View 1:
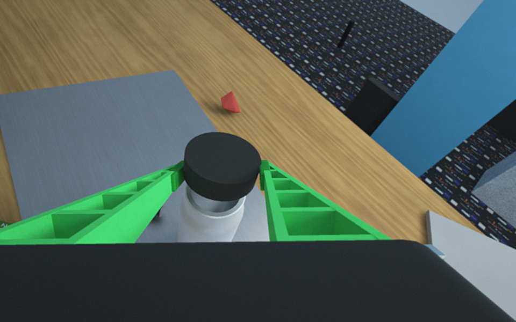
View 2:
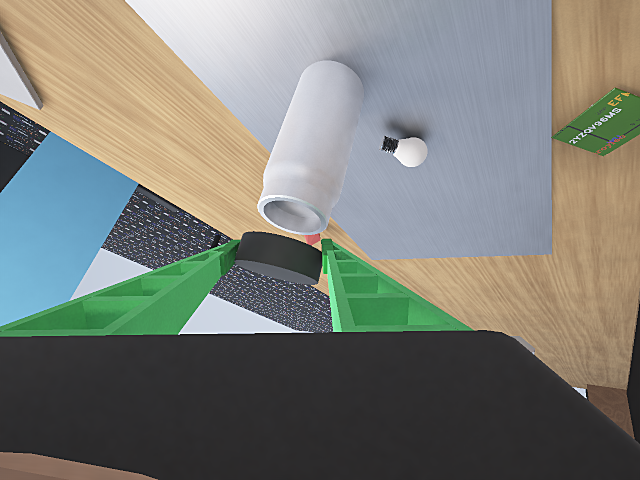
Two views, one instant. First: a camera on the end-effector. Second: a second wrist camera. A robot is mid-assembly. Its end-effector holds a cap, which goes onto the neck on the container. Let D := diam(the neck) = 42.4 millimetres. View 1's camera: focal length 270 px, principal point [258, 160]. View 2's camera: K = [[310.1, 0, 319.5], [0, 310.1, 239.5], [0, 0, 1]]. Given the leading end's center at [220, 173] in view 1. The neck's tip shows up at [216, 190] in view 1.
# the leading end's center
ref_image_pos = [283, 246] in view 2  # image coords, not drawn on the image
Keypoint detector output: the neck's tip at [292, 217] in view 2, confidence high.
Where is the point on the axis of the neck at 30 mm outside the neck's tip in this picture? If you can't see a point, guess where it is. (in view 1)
[222, 164]
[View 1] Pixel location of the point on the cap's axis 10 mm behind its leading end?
[222, 162]
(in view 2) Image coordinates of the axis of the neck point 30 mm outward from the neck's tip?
[277, 264]
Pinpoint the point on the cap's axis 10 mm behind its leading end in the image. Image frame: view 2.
[279, 263]
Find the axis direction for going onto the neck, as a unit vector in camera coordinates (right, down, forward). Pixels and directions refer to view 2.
[0.23, -0.88, 0.42]
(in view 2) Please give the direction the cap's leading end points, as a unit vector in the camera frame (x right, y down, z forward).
[0.23, -0.94, 0.27]
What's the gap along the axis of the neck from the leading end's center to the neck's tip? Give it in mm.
18 mm
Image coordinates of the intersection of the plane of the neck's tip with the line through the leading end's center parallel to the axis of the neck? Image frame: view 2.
[292, 219]
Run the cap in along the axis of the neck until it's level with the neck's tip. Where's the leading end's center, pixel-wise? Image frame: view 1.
[216, 188]
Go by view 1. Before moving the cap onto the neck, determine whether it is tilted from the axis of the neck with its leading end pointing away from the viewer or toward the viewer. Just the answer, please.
Toward
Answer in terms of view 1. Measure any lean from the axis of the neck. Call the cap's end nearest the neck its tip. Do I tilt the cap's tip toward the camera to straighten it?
No.
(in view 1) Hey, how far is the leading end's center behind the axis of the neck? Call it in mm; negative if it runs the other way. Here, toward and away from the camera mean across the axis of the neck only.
2
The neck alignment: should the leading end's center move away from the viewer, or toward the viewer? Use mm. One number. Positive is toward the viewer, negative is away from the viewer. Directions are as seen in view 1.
2
